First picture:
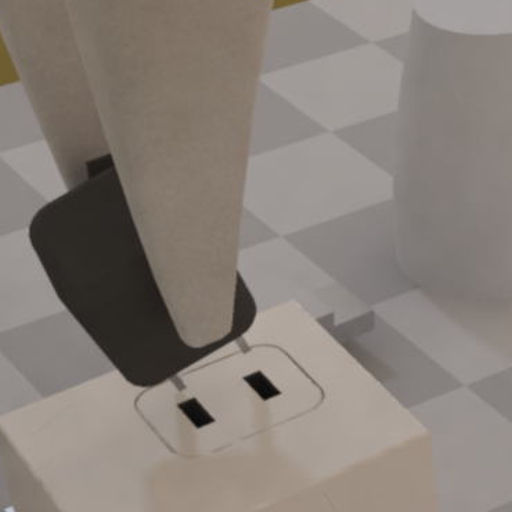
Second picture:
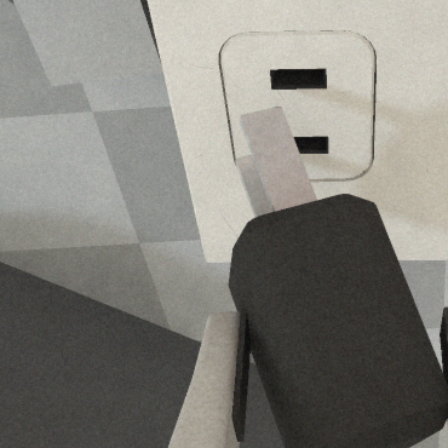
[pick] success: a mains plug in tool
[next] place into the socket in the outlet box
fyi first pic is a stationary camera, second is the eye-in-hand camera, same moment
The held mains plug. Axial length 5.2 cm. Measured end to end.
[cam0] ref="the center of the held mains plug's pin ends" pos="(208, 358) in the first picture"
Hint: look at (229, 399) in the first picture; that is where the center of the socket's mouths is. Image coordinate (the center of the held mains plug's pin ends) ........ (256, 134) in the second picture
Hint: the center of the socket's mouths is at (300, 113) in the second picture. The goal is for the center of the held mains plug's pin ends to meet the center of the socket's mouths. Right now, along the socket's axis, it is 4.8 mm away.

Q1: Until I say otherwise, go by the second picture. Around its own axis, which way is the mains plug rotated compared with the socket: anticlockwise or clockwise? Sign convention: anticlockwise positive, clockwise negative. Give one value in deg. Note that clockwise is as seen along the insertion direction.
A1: -7.1
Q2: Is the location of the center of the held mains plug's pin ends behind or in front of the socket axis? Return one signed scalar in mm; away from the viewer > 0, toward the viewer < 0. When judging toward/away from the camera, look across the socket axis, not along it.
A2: +0.7
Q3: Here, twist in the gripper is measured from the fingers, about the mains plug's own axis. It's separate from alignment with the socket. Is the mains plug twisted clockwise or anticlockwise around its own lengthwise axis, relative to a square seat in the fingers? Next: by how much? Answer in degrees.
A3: 11.1° clockwise
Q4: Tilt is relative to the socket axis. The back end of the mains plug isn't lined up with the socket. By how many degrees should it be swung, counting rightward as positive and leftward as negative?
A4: -22.2°
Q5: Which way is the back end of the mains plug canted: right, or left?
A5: It's canted right.
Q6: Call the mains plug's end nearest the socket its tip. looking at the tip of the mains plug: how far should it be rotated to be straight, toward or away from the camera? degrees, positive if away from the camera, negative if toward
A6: +20.5°
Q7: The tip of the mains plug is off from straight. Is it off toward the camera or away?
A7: toward
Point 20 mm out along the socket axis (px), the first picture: (214, 304)
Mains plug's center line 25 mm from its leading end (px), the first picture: (163, 296)
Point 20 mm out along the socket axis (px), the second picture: (297, 206)
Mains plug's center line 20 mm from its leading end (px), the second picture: (300, 252)
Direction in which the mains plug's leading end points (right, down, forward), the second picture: [-0.34, -0.92, 0.21]
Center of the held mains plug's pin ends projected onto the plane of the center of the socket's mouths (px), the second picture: (258, 114)
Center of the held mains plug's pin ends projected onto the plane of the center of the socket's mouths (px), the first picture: (212, 380)
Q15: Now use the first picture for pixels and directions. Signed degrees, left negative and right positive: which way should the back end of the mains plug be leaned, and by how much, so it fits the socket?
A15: +12.8°
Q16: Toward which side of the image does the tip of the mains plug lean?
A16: Right
